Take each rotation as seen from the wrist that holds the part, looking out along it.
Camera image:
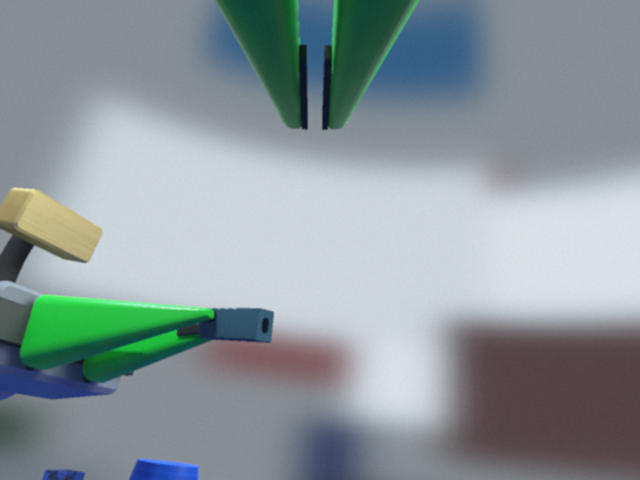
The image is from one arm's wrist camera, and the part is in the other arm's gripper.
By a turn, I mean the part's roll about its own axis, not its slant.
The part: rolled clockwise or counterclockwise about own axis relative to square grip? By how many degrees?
Clockwise, 9°
